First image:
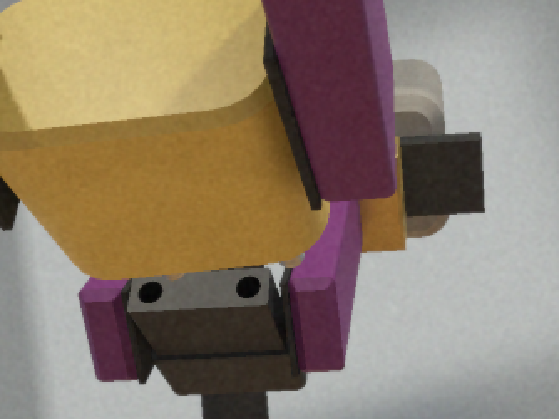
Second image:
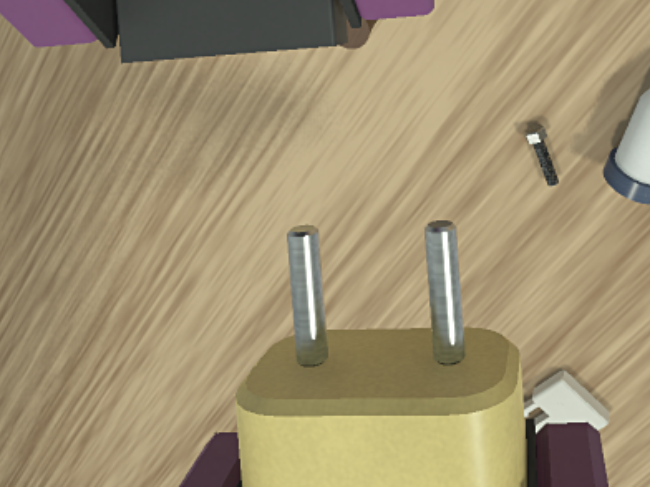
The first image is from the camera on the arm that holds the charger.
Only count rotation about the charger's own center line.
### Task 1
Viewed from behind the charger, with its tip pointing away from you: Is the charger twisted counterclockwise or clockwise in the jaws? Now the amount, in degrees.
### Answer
3° counterclockwise
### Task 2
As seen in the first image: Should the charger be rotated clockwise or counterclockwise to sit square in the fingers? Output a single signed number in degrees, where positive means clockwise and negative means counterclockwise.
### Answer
+3
